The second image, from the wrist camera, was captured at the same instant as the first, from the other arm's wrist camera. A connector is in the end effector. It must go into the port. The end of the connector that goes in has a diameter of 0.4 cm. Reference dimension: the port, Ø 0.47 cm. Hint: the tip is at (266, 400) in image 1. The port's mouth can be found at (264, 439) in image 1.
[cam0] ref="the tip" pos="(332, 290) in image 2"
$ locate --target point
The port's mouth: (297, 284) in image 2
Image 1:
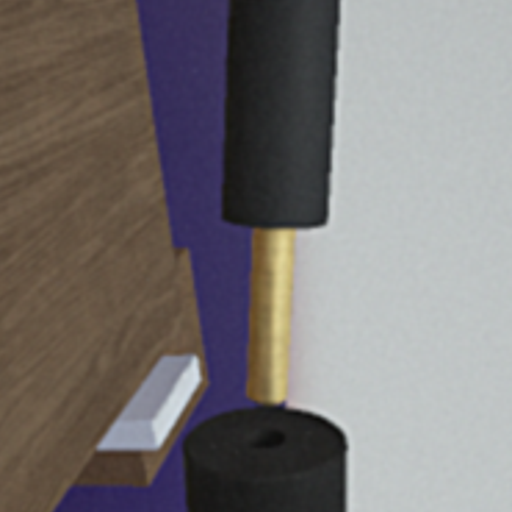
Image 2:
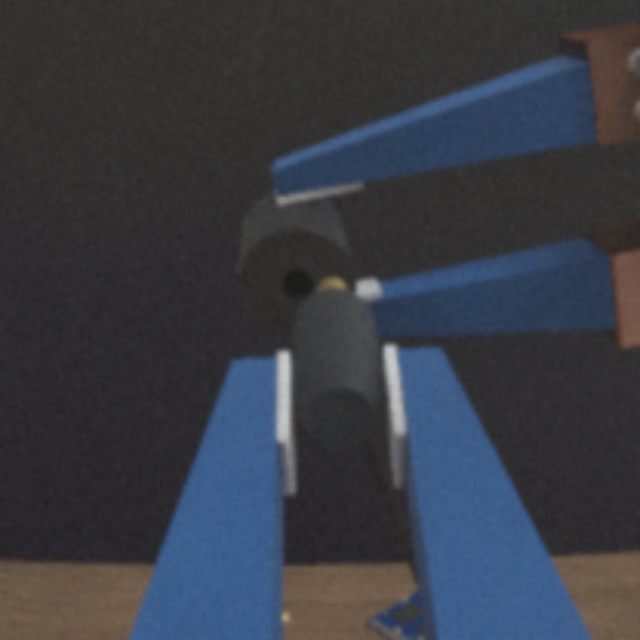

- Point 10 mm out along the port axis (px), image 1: (262, 350)
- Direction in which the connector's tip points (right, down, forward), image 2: [-0.01, -0.23, 0.97]
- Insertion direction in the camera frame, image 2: [-0.06, -0.29, 0.96]

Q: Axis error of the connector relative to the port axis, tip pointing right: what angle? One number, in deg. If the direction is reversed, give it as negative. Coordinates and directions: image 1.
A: -4

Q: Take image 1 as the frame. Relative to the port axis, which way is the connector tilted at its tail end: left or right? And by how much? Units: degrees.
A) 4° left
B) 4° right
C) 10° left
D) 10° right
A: B
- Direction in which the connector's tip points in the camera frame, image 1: [-0.04, 0.89, 0.45]
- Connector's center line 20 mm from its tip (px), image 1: (275, 198)
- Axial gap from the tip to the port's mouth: 6.5 mm
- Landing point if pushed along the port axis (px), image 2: (329, 277)
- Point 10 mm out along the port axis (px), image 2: (300, 306)
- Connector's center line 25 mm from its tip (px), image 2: (335, 342)
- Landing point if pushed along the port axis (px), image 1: (268, 459)

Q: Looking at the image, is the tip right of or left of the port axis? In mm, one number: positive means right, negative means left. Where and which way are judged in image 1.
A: 0.3

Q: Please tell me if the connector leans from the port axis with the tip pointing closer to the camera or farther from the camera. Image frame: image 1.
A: Closer

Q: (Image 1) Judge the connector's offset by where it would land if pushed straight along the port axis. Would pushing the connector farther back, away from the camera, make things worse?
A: No
